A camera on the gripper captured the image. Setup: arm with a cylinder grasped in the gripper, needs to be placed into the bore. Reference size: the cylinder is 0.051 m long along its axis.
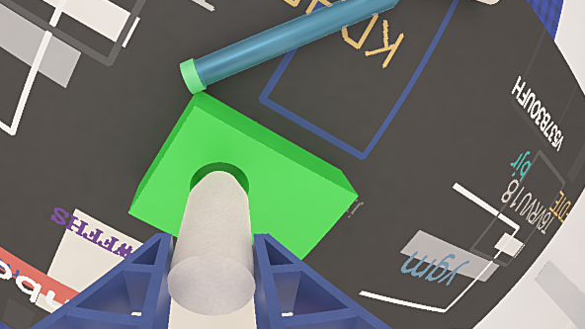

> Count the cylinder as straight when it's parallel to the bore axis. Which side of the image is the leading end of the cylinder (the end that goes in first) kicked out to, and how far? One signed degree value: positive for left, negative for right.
-3°

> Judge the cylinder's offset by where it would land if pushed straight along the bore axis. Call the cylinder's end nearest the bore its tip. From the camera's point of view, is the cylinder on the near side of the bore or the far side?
The near side.

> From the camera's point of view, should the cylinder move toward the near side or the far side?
Toward the far side.

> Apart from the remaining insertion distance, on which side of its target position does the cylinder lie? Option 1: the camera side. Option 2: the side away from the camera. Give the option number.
1

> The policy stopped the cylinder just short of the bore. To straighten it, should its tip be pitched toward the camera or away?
Its tip should be pitched toward the camera.

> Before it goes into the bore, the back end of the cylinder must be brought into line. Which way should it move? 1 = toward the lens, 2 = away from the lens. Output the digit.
2

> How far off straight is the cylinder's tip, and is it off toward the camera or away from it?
5°, away from the camera
